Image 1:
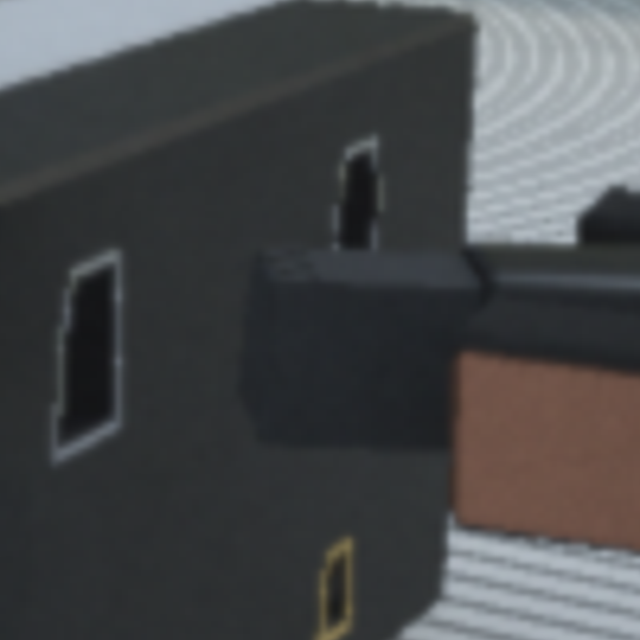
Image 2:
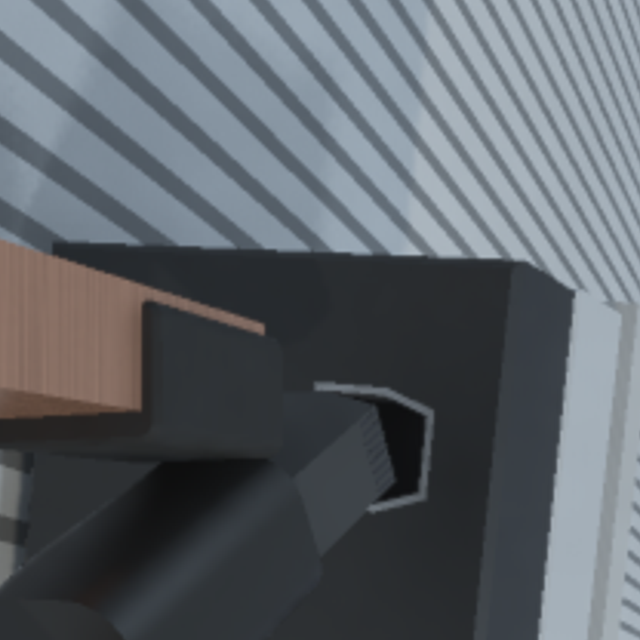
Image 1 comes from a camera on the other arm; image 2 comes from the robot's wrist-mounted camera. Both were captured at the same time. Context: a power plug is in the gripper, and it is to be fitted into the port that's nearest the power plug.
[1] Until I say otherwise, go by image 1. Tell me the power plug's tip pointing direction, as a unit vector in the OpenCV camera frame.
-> [-0.99, -0.05, -0.12]
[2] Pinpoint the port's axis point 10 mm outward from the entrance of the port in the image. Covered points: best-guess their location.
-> (201, 367)
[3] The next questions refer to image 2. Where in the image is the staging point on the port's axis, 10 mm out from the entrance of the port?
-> (328, 444)
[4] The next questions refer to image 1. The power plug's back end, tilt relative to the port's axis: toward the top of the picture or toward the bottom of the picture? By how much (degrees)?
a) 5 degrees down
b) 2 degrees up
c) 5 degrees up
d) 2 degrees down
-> c
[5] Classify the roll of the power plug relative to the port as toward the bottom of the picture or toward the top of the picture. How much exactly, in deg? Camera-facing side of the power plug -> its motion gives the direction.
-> down, 7 degrees
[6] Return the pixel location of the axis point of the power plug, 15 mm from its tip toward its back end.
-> (433, 348)
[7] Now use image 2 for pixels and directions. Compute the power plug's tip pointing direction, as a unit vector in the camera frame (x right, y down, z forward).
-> [0.36, -0.48, 0.80]
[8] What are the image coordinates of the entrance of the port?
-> (368, 448)
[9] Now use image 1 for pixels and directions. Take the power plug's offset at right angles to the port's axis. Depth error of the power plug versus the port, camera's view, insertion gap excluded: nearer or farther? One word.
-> nearer
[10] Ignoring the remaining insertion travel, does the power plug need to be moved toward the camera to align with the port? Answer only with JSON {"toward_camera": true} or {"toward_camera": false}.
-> {"toward_camera": false}
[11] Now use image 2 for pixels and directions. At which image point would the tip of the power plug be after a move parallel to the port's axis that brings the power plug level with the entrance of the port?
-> (390, 451)
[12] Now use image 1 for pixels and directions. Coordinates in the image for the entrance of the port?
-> (89, 353)
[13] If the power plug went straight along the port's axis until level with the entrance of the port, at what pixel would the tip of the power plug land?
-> (91, 319)
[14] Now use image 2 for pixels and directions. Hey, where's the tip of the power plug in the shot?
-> (331, 444)
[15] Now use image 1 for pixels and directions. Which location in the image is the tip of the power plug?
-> (255, 340)
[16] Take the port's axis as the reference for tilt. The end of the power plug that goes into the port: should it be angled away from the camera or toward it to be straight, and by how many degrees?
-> Away from the camera, 28°
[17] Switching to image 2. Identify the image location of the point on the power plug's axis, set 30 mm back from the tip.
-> (164, 591)
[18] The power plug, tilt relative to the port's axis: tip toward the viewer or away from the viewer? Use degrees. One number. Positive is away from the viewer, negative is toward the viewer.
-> -1
